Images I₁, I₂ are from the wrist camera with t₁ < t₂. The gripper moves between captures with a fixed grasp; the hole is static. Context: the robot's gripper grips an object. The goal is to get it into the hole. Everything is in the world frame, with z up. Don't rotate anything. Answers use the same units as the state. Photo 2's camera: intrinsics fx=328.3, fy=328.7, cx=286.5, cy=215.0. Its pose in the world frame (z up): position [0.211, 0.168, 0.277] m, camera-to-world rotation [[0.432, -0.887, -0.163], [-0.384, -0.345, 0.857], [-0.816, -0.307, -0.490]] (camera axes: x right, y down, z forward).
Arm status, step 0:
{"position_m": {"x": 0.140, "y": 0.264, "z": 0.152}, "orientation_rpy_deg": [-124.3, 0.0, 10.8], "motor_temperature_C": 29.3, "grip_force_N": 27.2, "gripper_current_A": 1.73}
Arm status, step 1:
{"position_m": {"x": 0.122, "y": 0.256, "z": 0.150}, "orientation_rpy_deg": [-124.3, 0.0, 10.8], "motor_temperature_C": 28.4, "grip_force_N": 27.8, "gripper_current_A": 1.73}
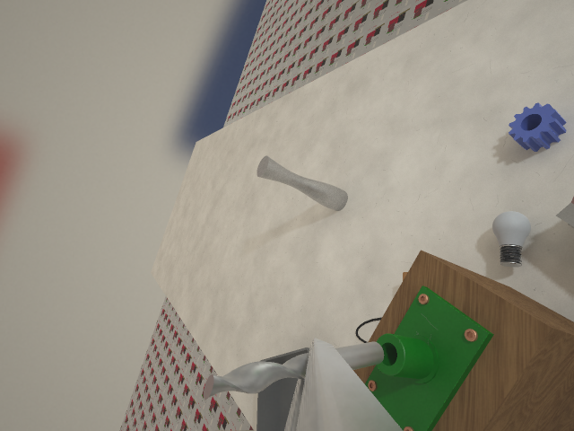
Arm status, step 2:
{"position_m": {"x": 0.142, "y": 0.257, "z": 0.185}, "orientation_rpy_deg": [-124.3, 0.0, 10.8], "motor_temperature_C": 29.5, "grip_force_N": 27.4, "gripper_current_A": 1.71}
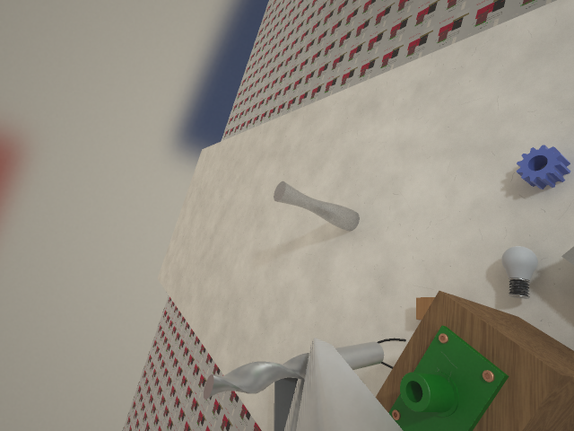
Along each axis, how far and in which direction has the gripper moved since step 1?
{"x": 0.020, "y": 0.001, "z": 0.035}

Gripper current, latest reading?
1.71 A

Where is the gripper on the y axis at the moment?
0.257 m
